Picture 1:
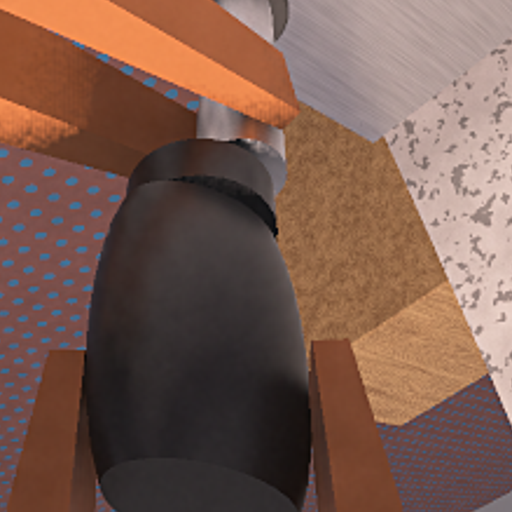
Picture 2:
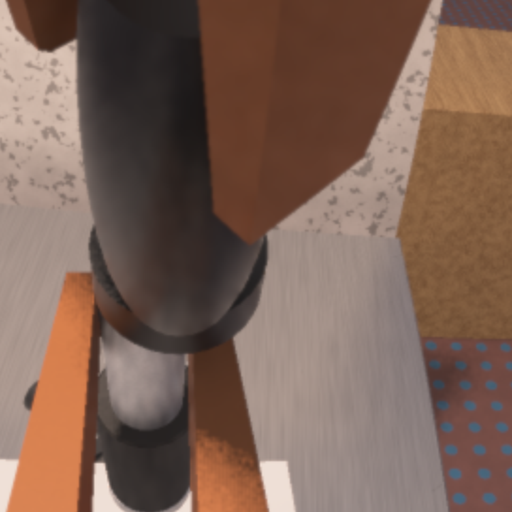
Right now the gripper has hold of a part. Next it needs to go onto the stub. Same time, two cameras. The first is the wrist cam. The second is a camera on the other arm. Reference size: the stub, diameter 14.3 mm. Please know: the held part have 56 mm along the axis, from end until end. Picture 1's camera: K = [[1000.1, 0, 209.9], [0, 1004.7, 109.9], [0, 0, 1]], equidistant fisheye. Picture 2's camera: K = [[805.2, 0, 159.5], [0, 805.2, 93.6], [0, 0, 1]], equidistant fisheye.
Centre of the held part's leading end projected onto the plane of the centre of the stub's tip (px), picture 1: (200, 180)
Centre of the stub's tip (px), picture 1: (242, 174)
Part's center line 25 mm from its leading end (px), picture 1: (201, 315)

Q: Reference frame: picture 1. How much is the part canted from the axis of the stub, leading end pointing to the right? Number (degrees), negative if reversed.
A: -1
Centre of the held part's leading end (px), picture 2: (177, 280)
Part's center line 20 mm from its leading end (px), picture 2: (180, 191)

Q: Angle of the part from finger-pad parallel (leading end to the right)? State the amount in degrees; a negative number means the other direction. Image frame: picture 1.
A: 1
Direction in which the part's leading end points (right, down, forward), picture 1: [-0.01, -0.59, 0.81]
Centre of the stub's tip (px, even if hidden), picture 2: (141, 266)

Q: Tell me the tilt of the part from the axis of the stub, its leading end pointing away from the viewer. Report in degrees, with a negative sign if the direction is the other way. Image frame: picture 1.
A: 0
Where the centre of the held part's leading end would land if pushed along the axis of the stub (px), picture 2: (177, 293)
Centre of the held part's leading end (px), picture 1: (200, 195)
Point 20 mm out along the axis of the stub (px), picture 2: (138, 182)
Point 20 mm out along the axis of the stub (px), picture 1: (245, 263)

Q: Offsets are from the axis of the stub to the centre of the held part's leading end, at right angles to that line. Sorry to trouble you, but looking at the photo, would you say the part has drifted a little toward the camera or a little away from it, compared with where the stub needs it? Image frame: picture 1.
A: away

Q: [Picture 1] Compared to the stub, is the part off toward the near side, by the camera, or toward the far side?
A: Toward the far side, 1.2 mm.
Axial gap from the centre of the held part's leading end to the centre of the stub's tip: 3.6 mm

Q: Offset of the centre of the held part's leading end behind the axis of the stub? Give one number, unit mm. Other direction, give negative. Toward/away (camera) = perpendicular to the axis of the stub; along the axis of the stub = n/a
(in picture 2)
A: -4.4

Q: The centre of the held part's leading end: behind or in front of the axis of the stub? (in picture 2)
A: In front
